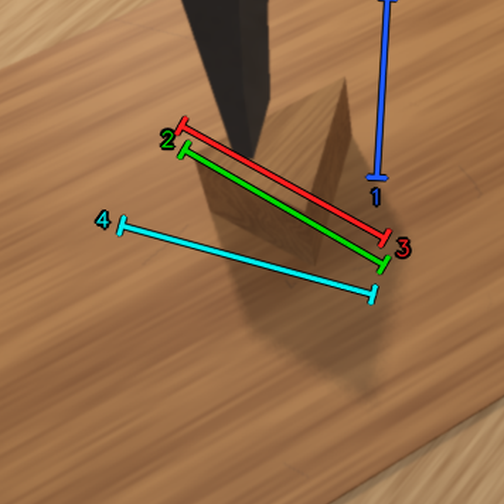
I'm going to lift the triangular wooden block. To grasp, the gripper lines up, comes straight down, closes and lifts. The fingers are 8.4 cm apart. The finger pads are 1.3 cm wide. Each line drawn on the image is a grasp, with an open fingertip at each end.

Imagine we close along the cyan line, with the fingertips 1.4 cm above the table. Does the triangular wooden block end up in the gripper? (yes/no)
no
